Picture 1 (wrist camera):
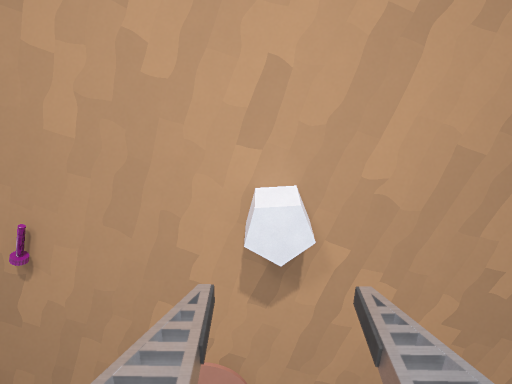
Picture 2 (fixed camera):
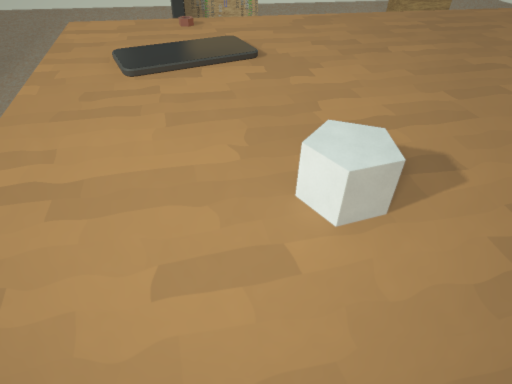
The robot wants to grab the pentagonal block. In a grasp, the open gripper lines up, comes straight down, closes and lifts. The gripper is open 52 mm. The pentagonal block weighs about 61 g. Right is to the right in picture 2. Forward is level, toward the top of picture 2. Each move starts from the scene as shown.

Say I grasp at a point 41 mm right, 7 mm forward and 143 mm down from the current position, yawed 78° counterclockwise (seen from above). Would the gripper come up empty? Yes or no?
No

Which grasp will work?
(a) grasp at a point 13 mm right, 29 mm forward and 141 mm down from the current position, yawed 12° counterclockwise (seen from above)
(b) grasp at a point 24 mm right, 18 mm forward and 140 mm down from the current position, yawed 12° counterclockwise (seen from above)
(b)

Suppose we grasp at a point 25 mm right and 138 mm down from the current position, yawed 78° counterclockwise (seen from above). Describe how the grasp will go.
A finger hits the pentagonal block on the way in.

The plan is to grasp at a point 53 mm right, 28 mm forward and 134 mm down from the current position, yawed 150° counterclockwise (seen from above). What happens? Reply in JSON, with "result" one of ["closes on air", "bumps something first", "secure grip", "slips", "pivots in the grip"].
{"result": "secure grip"}

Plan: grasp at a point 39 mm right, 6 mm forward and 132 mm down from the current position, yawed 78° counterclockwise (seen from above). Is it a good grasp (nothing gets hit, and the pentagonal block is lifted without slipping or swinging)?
Yes

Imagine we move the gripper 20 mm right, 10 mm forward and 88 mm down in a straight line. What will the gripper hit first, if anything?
Nothing
